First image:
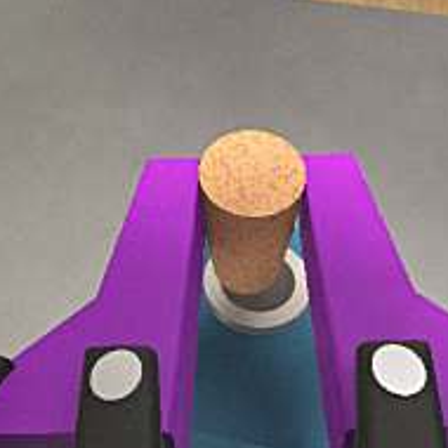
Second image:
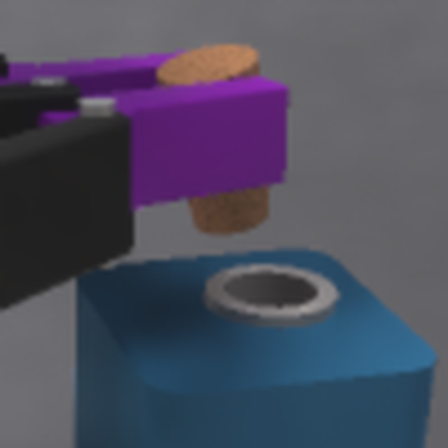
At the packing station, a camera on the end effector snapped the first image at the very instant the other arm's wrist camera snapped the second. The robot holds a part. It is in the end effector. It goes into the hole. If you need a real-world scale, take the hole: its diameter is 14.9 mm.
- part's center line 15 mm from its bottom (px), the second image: (217, 128)
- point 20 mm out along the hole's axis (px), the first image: (263, 201)
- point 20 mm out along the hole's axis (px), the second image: (279, 169)
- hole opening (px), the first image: (257, 278)

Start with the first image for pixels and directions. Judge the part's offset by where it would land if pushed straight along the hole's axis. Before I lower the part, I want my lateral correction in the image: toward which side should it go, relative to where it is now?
The right.

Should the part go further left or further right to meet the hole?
right

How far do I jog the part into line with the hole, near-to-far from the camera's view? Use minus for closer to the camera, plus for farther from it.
+6.6 mm

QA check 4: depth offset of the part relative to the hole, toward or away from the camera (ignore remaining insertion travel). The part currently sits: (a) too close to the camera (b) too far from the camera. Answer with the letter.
a

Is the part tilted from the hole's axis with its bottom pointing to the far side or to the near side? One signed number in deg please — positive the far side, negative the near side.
12.7
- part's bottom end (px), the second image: (231, 217)
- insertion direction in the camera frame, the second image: [-0.01, 0.89, 0.45]
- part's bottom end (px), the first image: (246, 260)
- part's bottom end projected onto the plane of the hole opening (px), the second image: (227, 289)
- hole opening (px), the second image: (271, 289)
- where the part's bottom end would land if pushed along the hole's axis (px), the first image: (243, 306)

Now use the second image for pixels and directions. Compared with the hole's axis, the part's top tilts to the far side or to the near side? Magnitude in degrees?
5.9 degrees to the near side

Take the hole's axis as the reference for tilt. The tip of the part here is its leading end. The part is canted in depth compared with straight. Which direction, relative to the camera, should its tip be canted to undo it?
Toward the camera

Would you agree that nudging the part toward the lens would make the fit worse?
Yes

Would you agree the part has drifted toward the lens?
Yes
